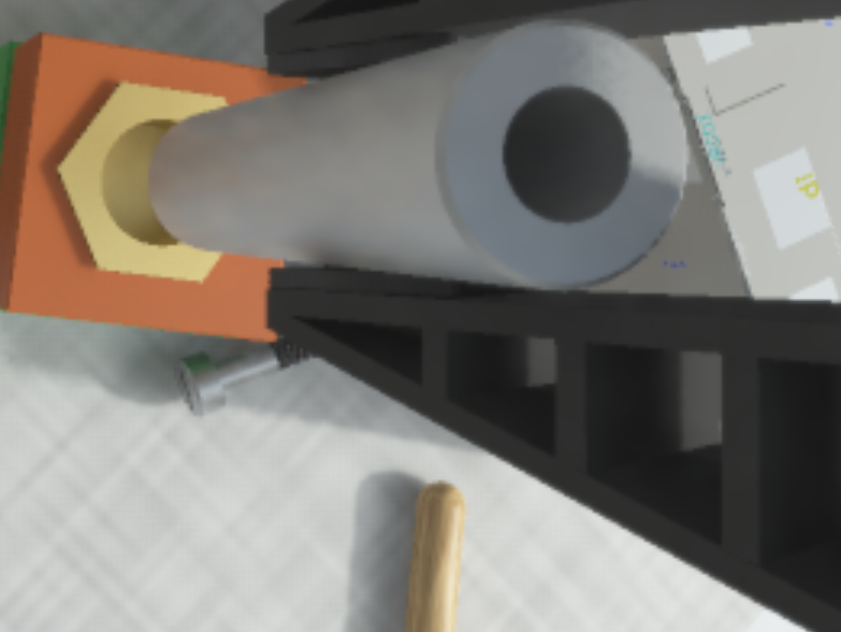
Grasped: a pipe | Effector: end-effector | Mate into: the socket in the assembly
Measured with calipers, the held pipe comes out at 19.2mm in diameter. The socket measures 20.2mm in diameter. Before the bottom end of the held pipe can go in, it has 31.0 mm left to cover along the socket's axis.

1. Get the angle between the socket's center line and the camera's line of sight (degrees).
17.2
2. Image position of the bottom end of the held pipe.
(216, 181)
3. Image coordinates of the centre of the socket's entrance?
(162, 182)
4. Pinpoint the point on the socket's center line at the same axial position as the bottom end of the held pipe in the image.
(229, 177)
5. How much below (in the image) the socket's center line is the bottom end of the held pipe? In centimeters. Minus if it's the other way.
0.04
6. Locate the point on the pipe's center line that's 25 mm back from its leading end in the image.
(274, 176)
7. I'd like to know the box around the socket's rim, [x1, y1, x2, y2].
[101, 119, 222, 246]
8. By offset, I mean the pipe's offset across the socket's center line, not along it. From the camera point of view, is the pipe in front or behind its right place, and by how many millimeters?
In front, 1.9 mm
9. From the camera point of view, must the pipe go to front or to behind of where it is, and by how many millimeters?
To behind, 1.9 mm
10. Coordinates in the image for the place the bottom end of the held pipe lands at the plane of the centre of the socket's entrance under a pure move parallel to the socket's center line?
(150, 185)
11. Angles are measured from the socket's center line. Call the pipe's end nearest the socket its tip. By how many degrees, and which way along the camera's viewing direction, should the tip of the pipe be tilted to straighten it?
3.7° toward the camera
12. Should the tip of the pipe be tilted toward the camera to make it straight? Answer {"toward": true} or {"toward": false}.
{"toward": true}
